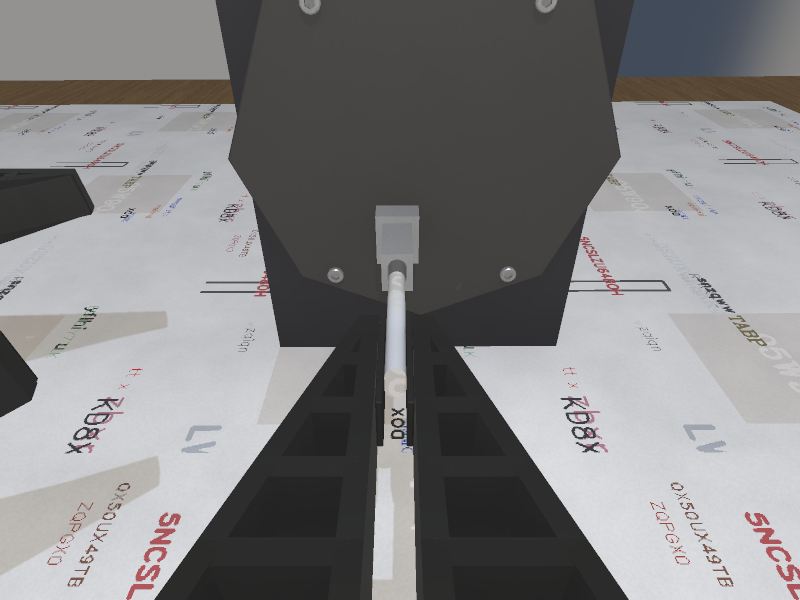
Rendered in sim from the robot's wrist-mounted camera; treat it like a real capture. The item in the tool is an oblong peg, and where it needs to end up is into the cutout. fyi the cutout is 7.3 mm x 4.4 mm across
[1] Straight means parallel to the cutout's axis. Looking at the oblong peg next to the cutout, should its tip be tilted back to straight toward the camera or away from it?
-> Its tip should be tilted back toward the camera.

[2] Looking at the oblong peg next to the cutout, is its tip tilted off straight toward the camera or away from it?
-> Its tip is tilted off away from the camera.

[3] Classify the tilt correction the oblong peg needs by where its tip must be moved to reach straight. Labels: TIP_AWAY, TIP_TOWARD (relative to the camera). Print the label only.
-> TIP_TOWARD

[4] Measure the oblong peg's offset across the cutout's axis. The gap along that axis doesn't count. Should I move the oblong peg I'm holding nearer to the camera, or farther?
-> I should move it nearer.

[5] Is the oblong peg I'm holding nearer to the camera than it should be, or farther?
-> It's farther than it should be.
